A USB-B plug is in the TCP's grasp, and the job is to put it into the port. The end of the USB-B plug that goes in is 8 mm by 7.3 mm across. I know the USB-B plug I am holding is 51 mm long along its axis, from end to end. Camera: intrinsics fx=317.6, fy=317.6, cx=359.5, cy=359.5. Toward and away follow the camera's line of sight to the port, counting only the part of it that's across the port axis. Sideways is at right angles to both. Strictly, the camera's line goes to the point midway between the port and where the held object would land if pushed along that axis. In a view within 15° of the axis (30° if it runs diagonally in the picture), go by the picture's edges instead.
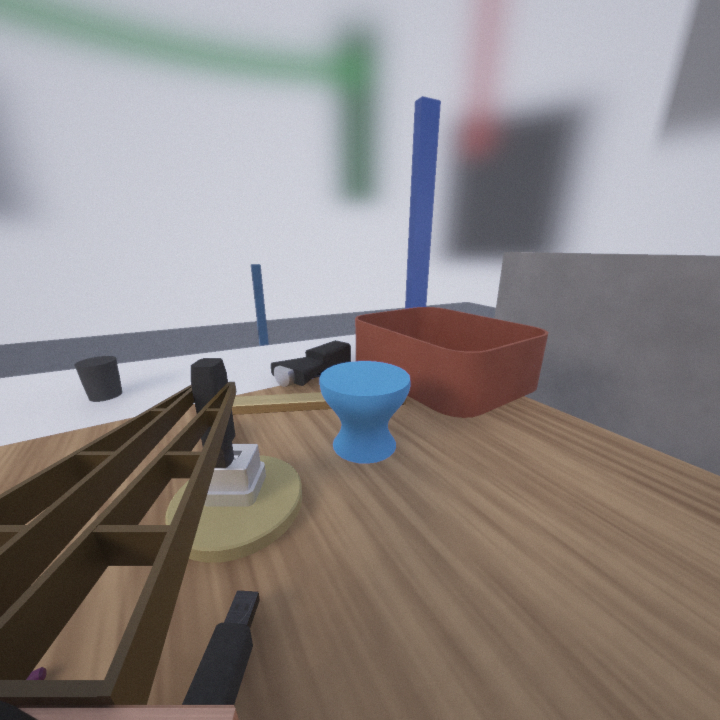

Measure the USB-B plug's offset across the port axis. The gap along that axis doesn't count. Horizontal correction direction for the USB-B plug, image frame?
right

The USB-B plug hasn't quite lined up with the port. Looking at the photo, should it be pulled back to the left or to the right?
It should be pulled back to the right.

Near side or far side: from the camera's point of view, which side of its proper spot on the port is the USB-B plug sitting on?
Near side

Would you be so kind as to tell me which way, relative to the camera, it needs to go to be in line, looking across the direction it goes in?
Away from the camera
